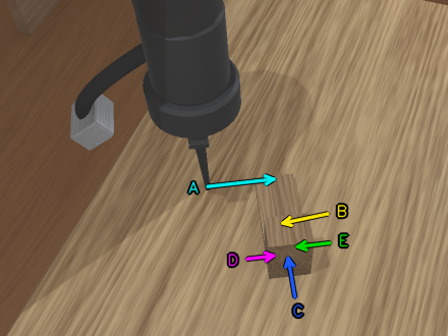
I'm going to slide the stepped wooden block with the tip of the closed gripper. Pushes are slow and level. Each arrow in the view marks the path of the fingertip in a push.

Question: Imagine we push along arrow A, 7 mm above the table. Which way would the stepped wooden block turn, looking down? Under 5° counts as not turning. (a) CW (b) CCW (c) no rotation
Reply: a
